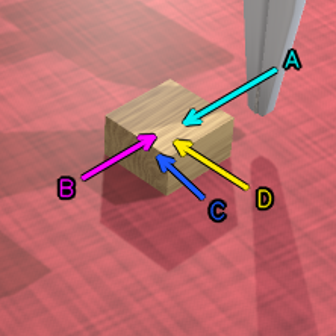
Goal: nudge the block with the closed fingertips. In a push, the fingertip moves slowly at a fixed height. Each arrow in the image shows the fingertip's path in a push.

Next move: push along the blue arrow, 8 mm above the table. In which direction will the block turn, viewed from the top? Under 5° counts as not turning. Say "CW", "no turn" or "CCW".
CW
